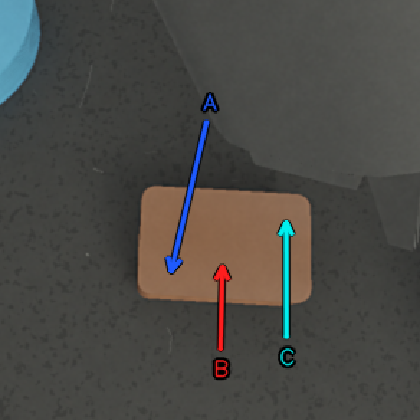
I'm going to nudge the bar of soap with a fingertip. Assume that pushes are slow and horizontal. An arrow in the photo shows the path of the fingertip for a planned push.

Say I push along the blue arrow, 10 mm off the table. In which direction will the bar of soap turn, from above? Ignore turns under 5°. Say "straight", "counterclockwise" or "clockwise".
counterclockwise
